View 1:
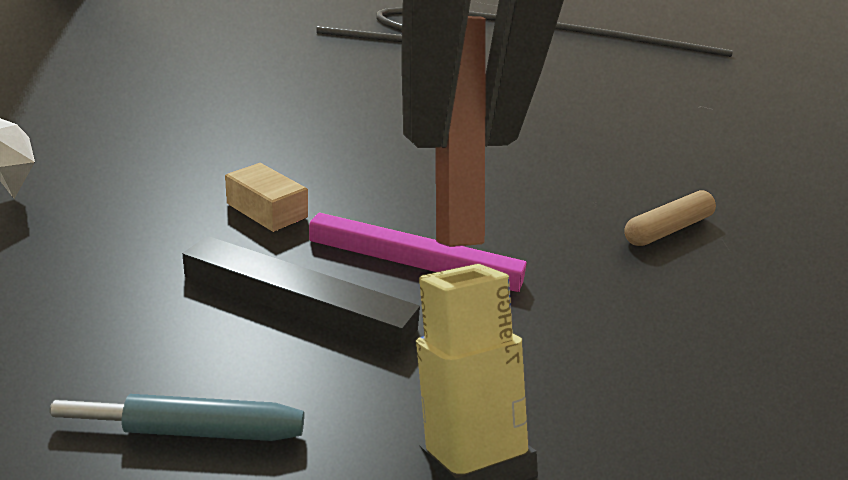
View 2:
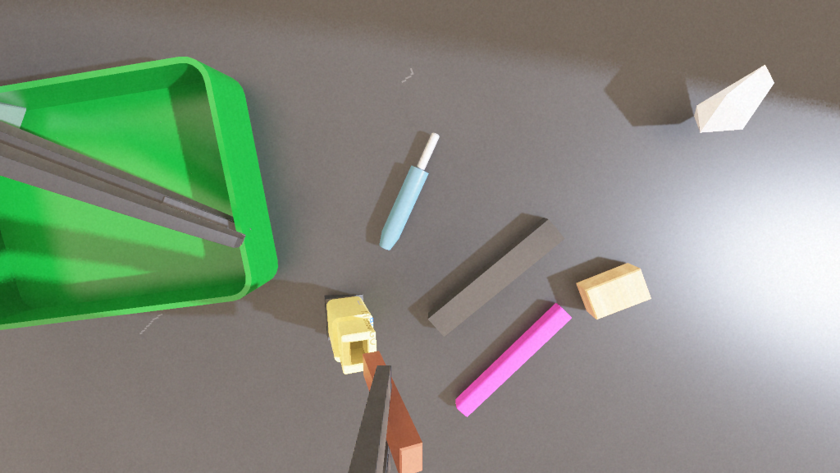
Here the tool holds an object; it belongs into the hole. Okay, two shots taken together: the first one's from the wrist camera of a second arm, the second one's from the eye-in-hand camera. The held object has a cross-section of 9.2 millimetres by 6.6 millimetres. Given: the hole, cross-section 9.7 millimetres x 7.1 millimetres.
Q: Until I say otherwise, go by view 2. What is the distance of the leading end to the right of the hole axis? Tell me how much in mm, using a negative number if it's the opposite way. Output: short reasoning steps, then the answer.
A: Leading end at (370, 362), hole at (359, 352)
Gap along the axis ≈ 6.6 mm
Pushed straight in, it lands at (367, 354)
Its miss has a component of 6.7 px to the right
Scale that way ≈ 2.54 px/mm
Offset = 6.7 / 2.54 = 2.6 mm
Answer: +2.6
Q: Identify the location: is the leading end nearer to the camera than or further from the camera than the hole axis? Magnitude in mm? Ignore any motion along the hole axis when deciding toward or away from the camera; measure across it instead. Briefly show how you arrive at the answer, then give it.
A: View 2: leading end at (370, 362), hole at (359, 352)
View 1: leading end at (460, 243), hole at (463, 275)
Let g be the gap along the axis, d the offset away from view 2's camera, and s the offset to the right in view 2
s ≈ 2.6 mm
In view 2 it looks 5.1 mm out along the axis: 0.44 g + 0.9 d - 0.02 s = 5.1
In view 1 it looks 7.3 mm out along the axis: 0.96 g + 0.19 d + 0.19 s = 7.3
Solving: g = 6.6 mm, d = 2.5 mm
Answer: Further, 2.5 mm
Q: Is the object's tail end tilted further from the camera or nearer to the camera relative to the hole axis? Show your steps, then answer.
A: If it were straight, the object would be seen about 28° from end-on
It's seen about 34° from end-on
Its tail end leans 34 - 28 = 6° further from the camera, so its leading end points nearer to the camera
Answer: Further
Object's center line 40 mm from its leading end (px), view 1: (460, 66)
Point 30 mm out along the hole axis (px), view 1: (453, 144)
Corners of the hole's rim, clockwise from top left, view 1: (437, 276), (474, 268), (489, 274), (451, 282)
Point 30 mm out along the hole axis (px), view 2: (374, 391)
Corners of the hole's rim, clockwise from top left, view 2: (350, 342), (367, 340), (368, 362), (351, 365)
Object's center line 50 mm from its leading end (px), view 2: (411, 459)
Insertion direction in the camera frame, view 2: [-0.32, -0.13, 0.94]
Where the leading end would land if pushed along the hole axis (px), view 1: (462, 271)
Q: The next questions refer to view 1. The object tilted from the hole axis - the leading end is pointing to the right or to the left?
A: Left
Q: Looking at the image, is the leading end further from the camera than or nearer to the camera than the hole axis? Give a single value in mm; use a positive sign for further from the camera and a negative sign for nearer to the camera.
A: +3.6
